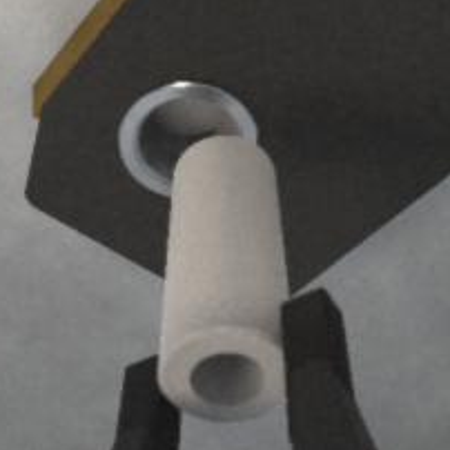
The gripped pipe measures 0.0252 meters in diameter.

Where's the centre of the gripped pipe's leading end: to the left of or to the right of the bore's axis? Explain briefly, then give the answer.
Tip at (224, 181), bore at (188, 145)
Gap along the axis ≈ 27.7 mm
Pushed straight in, it lands at (219, 117)
Its miss has a component of 32.4 px right
Scale that way ≈ 3.64 px/mm
Offset = 32.4 / 3.64 = 8.9 mm
Answer: Right
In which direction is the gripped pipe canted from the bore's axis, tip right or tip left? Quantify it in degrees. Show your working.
Tip at (224, 181)
50 mm back along its center line: (226, 317)
If it were straight, that would be at (237, 335)
The difference has a component of 9.8 px left
At about 5.02 px/mm, that's 9.8 / 5.02 = 2.0 mm
Its back end leans asin(2.0 / 50) = 2° that way, so its tip points right
Answer: 2 deg right
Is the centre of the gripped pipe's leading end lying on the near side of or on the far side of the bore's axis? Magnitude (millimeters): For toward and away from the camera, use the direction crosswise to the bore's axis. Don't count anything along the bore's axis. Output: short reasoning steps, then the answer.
Tip at (224, 181), bore at (188, 145)
Gap along the axis ≈ 27.7 mm
Pushed straight in, it lands at (219, 117)
Its miss has a component of 26.3 px to the near side
Scale that way ≈ 3.06 px/mm
Offset = 26.3 / 3.06 = 8.6 mm
Answer: 8.6 mm to the near side
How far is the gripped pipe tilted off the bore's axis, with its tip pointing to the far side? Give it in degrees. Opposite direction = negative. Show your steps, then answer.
If it were straight, the gripped pipe would be seen about 38° from end-on
It's seen about 32° from end-on
Its back end leans 38 - 32 = 6° to the near side, so its tip points to the far side
Answer: 6
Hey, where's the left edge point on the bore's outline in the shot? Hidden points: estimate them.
(138, 148)
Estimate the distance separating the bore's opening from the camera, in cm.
22.0 cm
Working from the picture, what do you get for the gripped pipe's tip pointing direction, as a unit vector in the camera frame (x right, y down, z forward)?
[0.00, -0.65, 0.76]
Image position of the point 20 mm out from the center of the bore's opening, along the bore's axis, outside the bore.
(189, 190)
